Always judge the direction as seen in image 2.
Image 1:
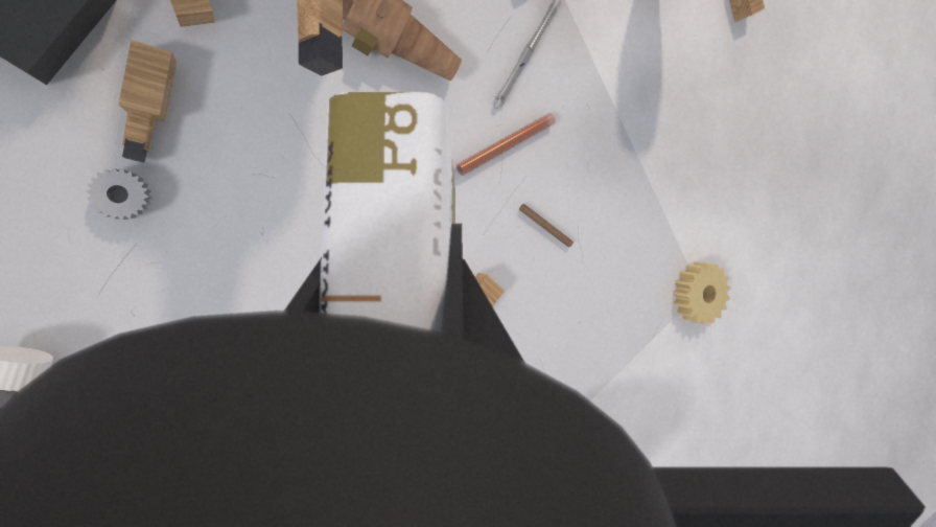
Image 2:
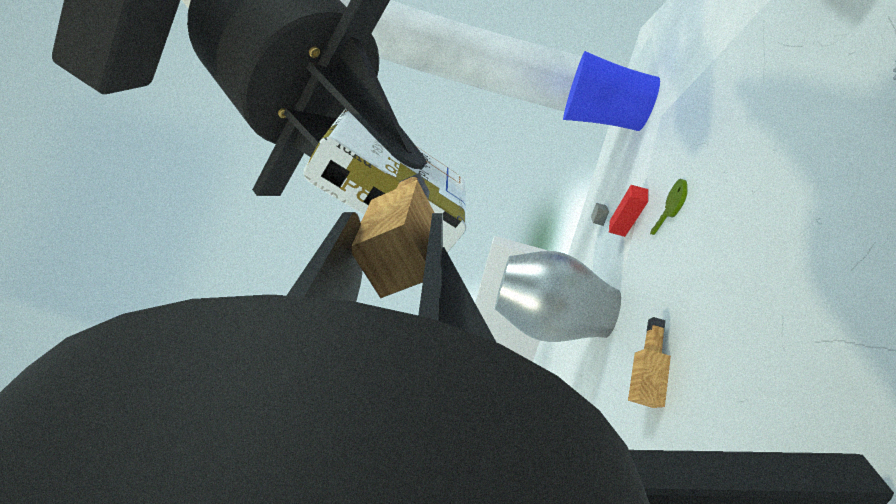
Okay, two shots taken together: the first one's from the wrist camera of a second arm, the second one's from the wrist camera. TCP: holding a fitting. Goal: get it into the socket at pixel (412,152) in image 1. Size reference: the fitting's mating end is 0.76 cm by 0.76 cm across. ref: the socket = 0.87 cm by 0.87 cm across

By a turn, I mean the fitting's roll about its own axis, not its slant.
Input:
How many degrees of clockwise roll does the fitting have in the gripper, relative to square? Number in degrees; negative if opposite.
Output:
-25
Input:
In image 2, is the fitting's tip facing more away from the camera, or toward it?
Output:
Away
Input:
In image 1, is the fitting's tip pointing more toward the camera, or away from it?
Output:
Toward
